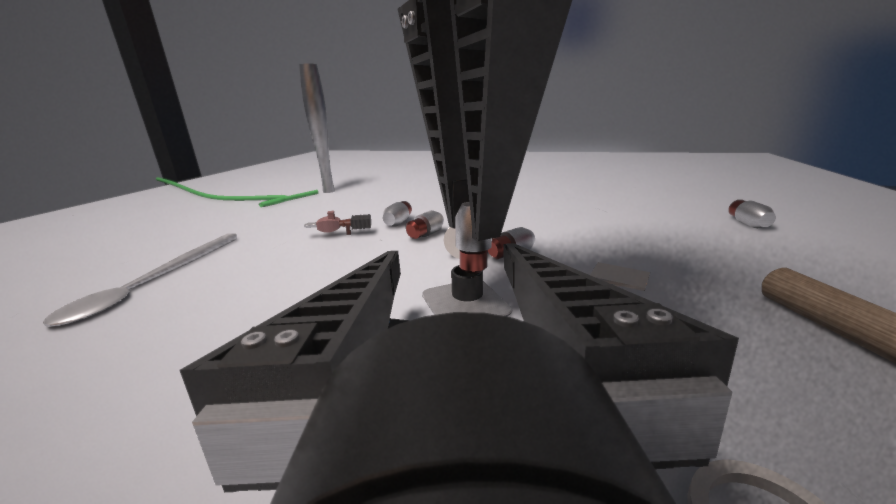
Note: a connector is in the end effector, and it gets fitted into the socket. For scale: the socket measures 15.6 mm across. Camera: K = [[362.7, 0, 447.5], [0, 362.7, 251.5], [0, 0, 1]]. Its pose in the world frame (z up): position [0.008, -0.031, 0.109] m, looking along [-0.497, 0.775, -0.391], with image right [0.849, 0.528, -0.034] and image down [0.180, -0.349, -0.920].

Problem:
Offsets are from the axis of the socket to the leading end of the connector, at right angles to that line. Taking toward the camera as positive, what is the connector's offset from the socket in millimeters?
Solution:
6.1 mm
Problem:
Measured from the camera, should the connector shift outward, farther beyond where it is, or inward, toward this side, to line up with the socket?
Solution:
Outward
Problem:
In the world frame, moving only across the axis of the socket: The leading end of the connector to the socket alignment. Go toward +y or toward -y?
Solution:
+y
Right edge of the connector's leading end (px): [483, 269]
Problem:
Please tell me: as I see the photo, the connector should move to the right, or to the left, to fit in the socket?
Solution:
To the left
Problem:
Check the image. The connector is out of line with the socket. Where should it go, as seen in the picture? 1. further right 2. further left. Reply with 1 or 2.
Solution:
2
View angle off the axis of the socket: 64 deg
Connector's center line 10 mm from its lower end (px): [473, 252]
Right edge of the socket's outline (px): [480, 270]
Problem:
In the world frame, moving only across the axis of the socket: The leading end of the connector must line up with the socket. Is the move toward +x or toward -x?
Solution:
-x
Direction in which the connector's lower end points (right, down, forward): [0.02, 0.94, 0.34]
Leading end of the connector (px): [473, 269]
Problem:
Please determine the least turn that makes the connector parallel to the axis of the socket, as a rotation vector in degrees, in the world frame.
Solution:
[3, 1, 0]
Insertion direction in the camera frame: [0.03, 0.92, 0.39]
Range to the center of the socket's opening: 20.8 cm
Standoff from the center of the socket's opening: 3.5 mm
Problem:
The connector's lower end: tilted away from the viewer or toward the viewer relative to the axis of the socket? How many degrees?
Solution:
3 deg toward
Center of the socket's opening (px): [467, 270]
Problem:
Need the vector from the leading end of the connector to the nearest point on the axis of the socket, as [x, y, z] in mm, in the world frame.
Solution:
[-6.1, 3.6, 0.0]
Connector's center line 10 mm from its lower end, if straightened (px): [473, 253]
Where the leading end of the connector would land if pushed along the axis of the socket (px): [473, 275]
